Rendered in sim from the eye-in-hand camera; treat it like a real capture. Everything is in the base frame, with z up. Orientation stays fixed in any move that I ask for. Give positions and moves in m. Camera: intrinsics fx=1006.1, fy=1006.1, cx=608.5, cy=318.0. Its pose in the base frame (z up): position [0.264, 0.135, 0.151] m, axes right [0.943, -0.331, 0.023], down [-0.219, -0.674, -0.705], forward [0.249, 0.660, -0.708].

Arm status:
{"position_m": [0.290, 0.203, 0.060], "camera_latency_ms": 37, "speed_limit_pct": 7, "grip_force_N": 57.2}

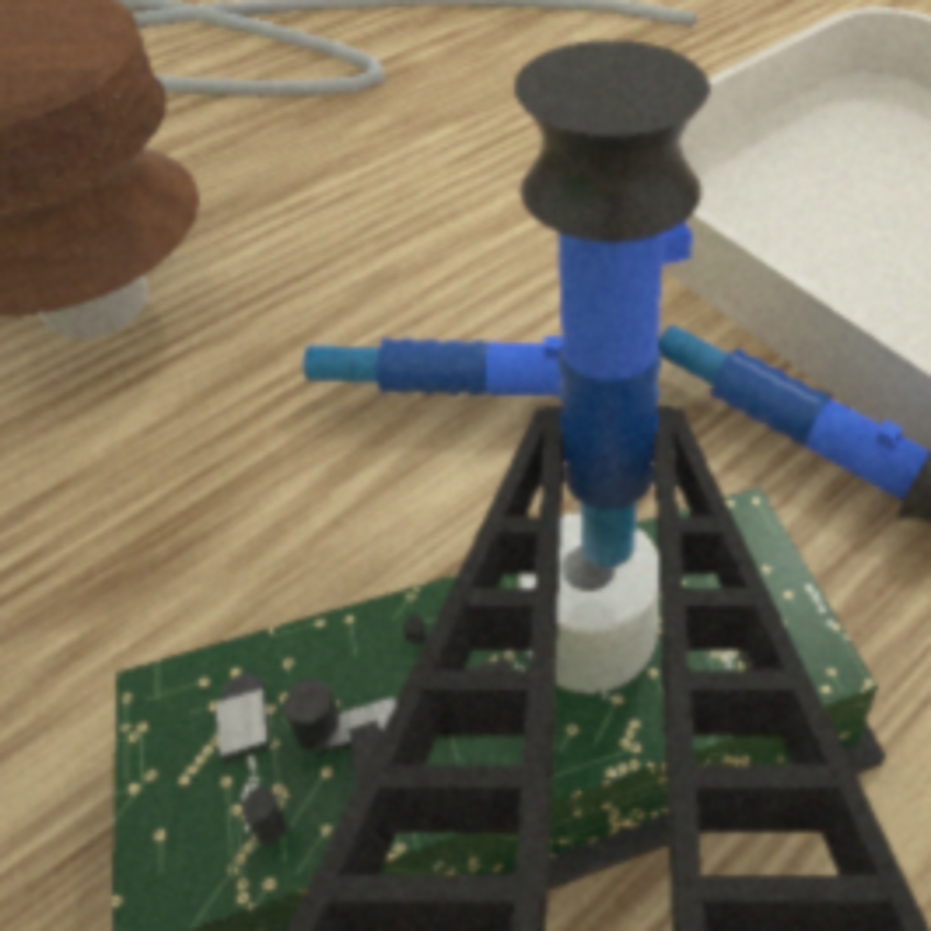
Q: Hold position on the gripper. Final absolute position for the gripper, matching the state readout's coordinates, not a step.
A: [0.290, 0.203, 0.060]

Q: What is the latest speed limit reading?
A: 7%
